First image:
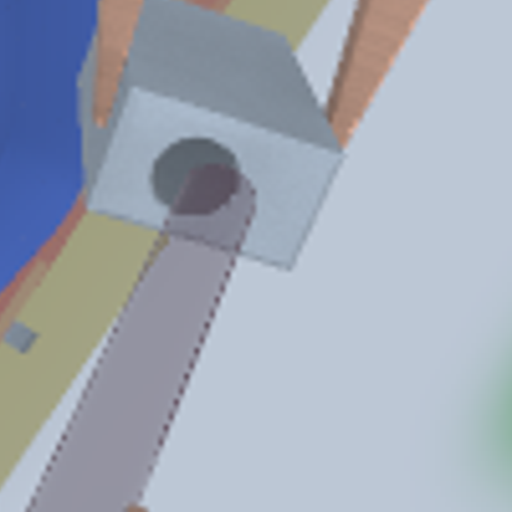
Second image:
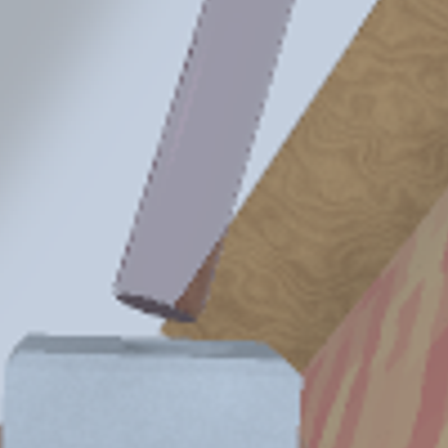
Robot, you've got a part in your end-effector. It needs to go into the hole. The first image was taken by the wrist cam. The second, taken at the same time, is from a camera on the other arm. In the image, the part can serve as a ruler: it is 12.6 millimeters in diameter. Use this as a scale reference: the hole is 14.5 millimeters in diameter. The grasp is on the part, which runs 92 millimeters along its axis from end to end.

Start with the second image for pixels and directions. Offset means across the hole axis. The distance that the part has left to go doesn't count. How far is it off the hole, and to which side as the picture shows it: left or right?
3 mm to the left
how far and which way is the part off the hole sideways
3 mm left
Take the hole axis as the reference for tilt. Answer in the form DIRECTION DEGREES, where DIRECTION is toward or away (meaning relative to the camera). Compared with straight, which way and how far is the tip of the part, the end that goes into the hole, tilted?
toward 16
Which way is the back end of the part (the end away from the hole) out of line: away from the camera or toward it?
Away from the camera
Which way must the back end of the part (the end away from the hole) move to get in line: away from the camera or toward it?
Toward it
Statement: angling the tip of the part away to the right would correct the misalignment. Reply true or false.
true
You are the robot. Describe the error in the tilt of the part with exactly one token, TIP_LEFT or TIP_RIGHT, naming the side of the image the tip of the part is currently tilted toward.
TIP_LEFT
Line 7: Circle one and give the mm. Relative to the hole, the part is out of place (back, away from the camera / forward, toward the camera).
Forward, toward the camera, 1 mm
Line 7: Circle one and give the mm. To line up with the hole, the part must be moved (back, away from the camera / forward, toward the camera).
Back, away from the camera, 1 mm
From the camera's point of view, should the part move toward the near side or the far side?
Toward the far side.
